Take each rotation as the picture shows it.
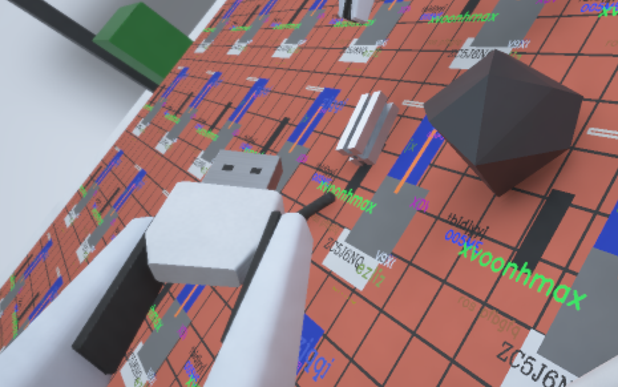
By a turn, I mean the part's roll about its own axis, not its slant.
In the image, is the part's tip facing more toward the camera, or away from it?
Away

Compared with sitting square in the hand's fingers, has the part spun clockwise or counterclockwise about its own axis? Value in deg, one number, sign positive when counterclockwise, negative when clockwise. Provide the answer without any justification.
-10.6
